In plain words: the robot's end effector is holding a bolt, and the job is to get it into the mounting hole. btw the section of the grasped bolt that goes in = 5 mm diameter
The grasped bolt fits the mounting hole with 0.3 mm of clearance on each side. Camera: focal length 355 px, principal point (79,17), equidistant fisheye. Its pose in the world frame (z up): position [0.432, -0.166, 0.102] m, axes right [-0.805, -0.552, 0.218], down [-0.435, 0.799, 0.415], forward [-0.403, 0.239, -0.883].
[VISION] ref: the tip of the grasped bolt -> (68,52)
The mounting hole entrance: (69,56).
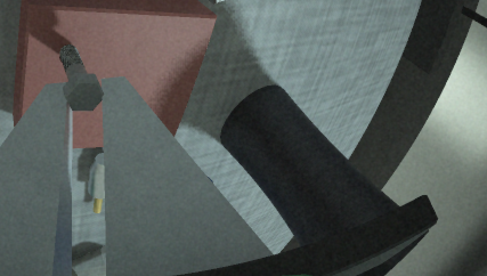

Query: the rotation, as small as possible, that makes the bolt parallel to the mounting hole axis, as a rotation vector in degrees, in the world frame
[-4, -5, 0]
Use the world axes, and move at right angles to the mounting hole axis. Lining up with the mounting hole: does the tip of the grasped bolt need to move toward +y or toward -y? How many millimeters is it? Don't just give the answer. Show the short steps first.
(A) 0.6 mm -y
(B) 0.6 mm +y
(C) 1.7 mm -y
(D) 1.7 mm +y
Move to the right ≈ -0.2 mm, along [-0.63, -0.78, 0.00]
Move further from the camera ≈ 2.4 mm, along [-0.78, 0.63, 0.00]
y: -0.2 × -0.78 + 2.4 × 0.63 = 1.7 mm
Answer: D
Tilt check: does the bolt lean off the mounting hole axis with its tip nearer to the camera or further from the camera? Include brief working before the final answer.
If it were straight, the bolt would be seen about 32° from end-on
It's seen about 26° from end-on
Its rear end leans 32 - 26 = 6° nearer to the camera, so its tip points further from the camera
Answer: further
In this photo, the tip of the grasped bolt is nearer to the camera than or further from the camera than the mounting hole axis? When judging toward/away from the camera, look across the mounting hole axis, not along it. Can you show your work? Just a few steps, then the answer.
Tip at (68,52), mounting hole at (69,56)
Gap along the axis ≈ 1.5 mm
Pushed straight in, it lands at (67,49)
Its miss has a component of 7.3 px nearer to the camera
Scale that way ≈ 3.06 px/mm
Offset = 7.3 / 3.06 = 2.4 mm
Answer: nearer
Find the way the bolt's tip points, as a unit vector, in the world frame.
[-0.09, 0.07, -0.99]
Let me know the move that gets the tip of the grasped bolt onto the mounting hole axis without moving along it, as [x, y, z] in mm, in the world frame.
[-1.8, 1.6, 0.0]
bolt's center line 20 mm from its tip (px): (82,89)
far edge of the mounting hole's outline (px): (72,64)
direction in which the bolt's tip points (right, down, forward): [-0.18, -0.32, 0.93]
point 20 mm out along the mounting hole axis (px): (86,100)
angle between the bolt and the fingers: 19°
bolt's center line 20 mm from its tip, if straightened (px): (85,97)
